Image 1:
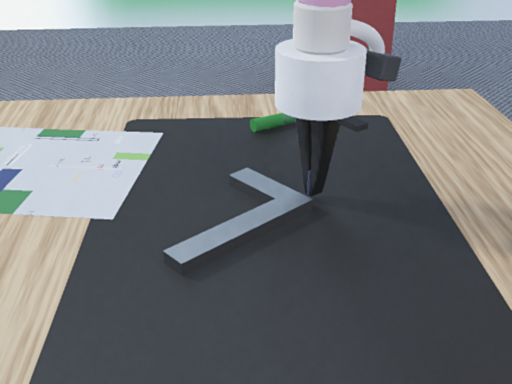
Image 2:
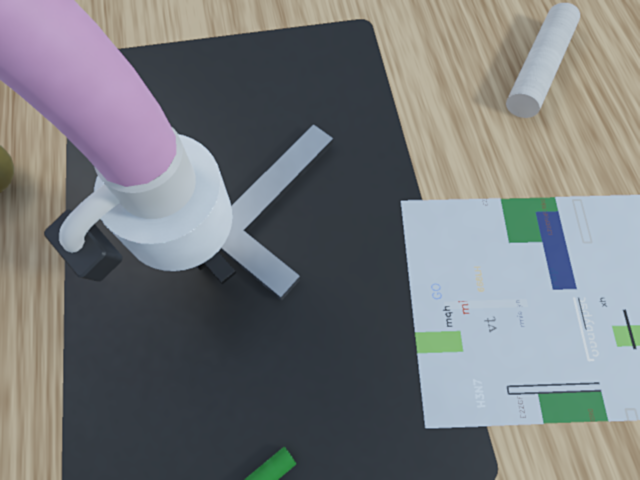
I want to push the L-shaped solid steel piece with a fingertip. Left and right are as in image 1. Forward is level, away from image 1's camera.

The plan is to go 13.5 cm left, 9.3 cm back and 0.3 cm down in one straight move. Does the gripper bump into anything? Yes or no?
Yes
